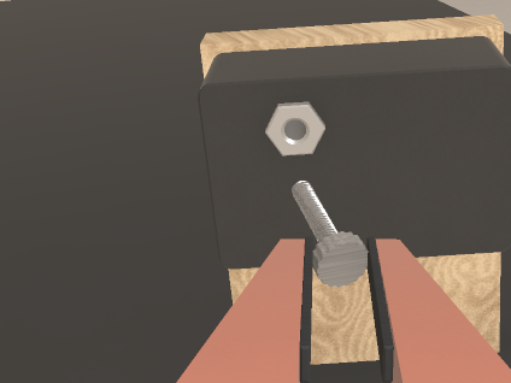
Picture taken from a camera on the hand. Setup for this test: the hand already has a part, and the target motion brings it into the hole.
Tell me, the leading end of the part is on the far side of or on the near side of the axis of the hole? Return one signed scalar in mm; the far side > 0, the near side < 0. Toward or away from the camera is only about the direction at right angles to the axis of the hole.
2

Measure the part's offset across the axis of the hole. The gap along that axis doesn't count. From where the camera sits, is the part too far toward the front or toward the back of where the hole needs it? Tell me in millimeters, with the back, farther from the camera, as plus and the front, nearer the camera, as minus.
+2 mm

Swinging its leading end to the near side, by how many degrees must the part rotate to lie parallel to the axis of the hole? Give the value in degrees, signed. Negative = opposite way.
-9

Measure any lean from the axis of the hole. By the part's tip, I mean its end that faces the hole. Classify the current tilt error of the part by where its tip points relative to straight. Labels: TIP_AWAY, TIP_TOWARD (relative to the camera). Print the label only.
TIP_TOWARD

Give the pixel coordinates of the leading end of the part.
(301, 188)

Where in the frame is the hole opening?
(295, 131)

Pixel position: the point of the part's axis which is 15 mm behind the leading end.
(326, 233)

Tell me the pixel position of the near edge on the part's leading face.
(302, 180)

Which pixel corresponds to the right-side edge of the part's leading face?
(310, 187)

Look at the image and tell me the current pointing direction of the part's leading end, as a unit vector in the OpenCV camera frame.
[-0.34, -0.52, 0.78]

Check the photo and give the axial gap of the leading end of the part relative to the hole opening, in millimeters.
27 mm

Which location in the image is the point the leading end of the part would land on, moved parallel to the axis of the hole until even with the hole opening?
(303, 139)

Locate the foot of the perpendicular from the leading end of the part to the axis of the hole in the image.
(291, 179)
